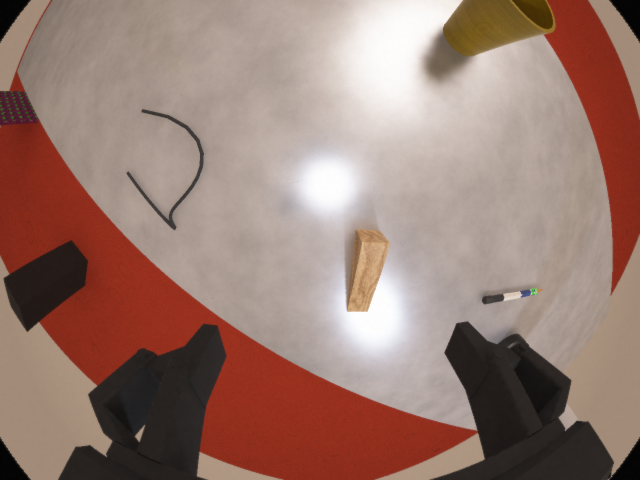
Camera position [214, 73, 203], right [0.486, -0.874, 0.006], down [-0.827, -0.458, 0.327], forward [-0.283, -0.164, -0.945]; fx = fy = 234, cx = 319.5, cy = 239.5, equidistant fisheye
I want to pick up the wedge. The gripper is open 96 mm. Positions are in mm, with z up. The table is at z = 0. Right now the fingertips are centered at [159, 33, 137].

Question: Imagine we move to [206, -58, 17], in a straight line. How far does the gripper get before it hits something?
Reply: About 135 mm

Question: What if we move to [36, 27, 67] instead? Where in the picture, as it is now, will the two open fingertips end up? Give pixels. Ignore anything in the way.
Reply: [220, 369] and [321, 378]

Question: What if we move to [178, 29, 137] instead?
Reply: [245, 316] and [482, 308]

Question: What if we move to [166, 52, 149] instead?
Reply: [169, 328] and [444, 335]
